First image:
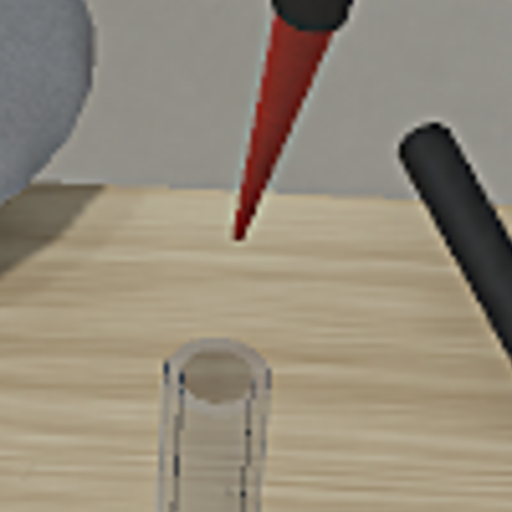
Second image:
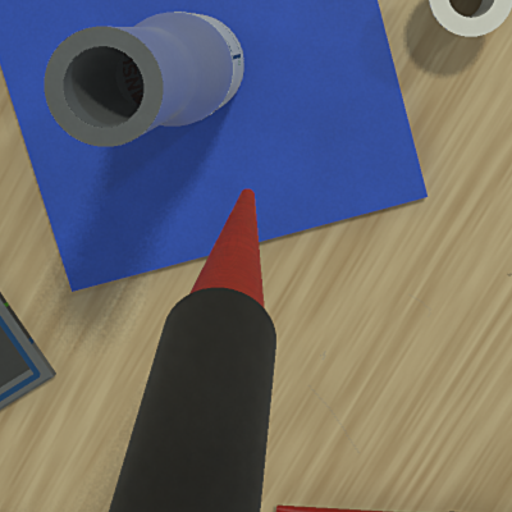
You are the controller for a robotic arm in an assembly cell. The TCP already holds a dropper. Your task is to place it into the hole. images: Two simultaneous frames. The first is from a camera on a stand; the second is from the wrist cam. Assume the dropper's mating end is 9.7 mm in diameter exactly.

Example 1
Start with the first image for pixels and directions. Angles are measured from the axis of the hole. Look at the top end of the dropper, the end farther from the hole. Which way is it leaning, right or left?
Right

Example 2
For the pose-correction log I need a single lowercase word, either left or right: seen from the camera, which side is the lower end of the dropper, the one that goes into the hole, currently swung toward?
left

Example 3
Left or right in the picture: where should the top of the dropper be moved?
Left

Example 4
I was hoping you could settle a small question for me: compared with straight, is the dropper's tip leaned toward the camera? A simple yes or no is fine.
Yes

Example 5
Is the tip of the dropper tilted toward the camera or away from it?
toward

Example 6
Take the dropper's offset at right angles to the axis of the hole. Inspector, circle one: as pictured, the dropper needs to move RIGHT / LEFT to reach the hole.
Left

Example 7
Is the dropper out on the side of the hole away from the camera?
Yes

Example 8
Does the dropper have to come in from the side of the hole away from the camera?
Yes

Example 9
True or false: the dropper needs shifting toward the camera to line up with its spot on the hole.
True
